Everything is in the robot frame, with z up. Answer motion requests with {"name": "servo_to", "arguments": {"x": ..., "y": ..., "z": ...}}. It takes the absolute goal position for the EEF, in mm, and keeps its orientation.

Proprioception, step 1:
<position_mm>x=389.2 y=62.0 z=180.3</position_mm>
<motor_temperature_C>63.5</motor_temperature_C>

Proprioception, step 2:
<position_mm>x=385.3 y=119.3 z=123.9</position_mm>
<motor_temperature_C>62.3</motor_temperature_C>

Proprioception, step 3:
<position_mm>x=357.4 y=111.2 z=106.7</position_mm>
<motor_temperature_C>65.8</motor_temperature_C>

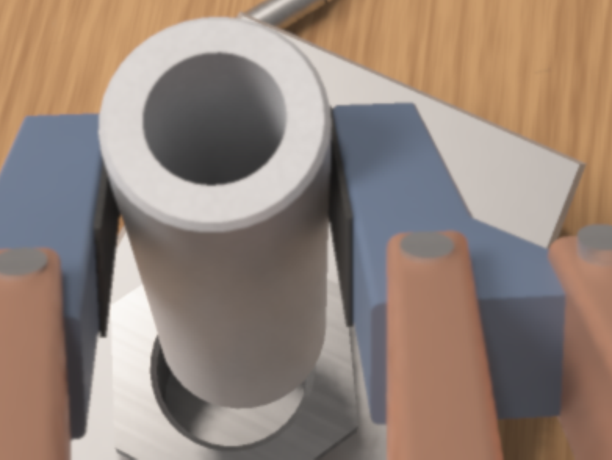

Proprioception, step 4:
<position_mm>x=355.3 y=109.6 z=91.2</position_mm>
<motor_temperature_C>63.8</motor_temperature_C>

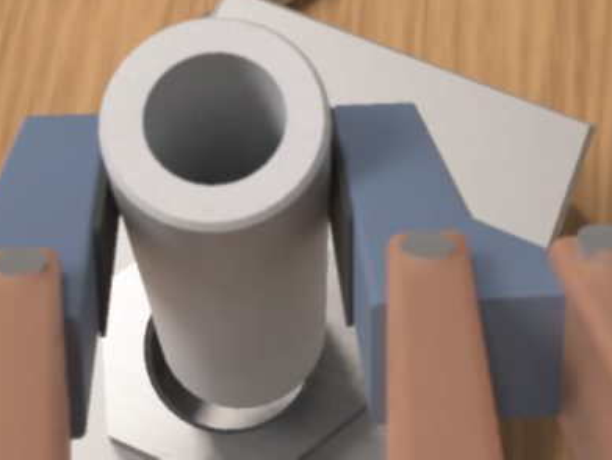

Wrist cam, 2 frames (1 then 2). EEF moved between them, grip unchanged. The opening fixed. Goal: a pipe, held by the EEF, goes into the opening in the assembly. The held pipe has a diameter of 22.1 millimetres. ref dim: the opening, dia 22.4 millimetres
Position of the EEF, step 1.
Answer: x=389.2 y=62.0 z=180.3

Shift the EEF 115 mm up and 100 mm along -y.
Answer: {"name": "servo_to", "arguments": {"x": 355.3, "y": 9.6, "z": 206.2}}
